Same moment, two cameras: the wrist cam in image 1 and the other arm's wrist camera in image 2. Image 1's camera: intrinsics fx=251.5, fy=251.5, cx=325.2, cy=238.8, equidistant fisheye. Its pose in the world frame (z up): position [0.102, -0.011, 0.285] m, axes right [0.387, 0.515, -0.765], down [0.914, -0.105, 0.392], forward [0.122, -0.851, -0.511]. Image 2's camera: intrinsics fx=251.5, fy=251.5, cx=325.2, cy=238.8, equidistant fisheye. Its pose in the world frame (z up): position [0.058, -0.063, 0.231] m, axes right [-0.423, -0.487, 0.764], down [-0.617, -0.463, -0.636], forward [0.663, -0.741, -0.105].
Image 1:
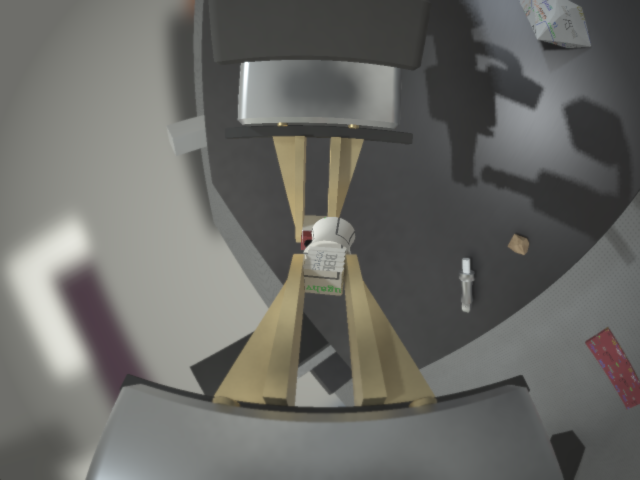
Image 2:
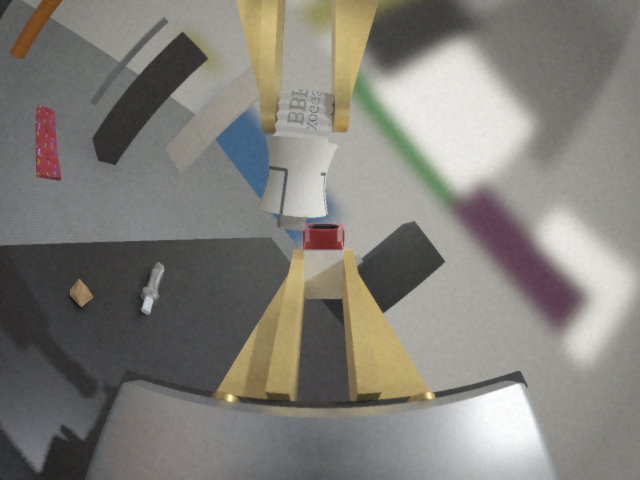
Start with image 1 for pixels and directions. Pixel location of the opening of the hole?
[314, 244]

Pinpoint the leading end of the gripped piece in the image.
[334, 228]

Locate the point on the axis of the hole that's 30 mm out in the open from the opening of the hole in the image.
[311, 280]

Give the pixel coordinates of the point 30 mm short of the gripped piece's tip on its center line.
[326, 267]

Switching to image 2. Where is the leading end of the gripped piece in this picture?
[290, 228]

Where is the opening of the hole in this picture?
[323, 226]

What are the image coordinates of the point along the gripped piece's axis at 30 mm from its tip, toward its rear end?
[304, 125]

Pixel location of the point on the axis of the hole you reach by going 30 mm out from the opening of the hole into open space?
[324, 135]

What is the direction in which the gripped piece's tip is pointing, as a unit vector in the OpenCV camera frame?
[-0.14, 0.95, 0.29]

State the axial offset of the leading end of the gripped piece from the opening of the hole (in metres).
0.0028 m

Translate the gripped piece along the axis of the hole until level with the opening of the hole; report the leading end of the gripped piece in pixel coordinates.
[291, 237]

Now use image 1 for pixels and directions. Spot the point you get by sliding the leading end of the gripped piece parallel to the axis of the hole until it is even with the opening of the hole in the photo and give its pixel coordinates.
[334, 225]

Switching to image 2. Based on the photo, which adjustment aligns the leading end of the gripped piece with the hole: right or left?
Right

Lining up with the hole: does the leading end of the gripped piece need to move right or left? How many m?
Right, 0.0103 m

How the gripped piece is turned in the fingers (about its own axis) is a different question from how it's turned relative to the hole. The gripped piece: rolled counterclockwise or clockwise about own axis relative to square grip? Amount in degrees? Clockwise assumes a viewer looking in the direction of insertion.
0°

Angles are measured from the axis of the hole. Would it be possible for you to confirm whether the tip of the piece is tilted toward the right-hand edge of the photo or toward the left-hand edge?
It is tilted toward the left-hand edge.

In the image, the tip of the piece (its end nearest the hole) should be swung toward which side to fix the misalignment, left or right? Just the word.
right

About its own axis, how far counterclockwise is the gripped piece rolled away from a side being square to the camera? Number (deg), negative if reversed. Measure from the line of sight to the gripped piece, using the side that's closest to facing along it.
-3

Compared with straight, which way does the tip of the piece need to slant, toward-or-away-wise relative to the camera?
Away from the camera

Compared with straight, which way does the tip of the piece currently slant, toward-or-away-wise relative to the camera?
Toward the camera

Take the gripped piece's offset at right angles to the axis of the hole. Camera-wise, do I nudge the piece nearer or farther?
farther

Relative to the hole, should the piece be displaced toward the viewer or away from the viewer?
Away from the viewer

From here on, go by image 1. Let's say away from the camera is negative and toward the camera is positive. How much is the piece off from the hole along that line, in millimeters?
+10.4 mm

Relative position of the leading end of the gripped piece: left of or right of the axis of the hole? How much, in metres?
Right, 0.0100 m
